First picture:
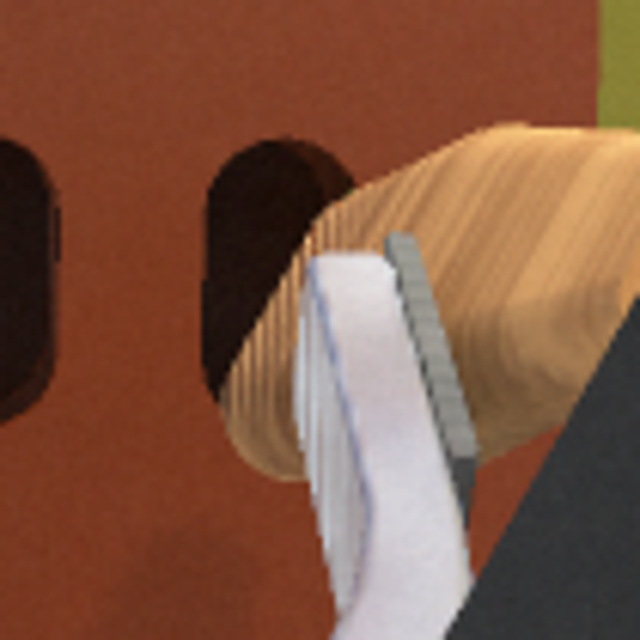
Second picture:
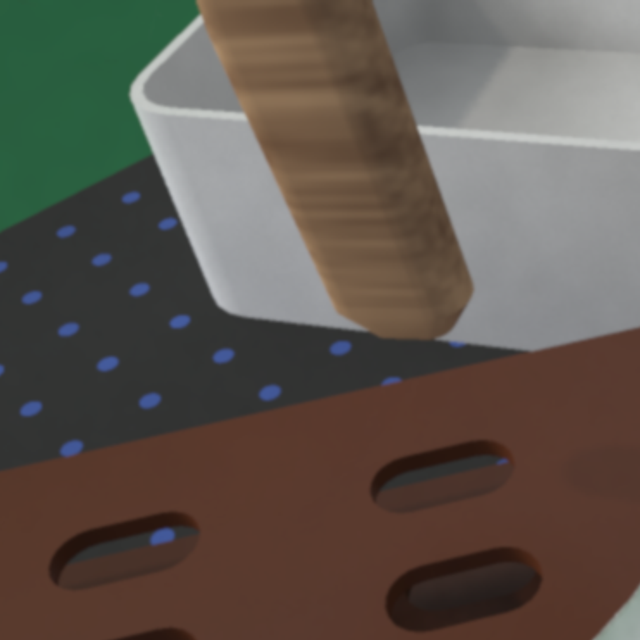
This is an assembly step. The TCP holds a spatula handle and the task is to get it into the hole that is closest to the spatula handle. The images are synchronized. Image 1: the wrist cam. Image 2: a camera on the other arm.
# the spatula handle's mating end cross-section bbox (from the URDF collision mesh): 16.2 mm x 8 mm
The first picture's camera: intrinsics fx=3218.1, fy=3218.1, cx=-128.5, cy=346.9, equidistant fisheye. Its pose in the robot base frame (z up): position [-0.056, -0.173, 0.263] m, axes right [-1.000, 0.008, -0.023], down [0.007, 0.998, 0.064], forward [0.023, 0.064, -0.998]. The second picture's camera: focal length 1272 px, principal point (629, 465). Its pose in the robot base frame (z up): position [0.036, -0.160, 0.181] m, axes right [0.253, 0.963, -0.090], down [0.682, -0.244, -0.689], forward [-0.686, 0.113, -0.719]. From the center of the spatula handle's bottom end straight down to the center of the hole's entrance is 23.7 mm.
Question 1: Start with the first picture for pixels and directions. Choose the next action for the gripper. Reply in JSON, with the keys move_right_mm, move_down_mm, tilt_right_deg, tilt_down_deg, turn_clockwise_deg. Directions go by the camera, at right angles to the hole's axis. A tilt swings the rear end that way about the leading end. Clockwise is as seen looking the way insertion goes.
{"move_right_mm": 0.2, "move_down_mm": -1.6, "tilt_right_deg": -3, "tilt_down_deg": 6, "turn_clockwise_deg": -30}
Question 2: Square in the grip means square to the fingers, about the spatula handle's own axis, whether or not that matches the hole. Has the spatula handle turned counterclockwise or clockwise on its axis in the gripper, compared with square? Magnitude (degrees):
30° clockwise
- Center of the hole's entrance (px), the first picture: (282, 287)
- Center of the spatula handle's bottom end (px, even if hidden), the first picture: (326, 338)
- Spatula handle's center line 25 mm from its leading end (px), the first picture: (416, 317)
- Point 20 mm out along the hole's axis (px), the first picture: (321, 304)
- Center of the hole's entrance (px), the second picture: (442, 475)
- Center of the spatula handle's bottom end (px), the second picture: (415, 324)
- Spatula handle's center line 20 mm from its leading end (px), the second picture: (350, 167)
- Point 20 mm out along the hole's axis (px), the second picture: (407, 352)
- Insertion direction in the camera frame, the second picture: [0.09, 0.69, 0.72]
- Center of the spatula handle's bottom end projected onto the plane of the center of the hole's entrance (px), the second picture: (455, 473)
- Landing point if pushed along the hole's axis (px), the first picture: (279, 314)
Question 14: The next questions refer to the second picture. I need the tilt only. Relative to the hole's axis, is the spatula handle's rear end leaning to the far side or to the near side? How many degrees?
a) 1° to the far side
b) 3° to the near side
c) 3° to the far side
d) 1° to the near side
c
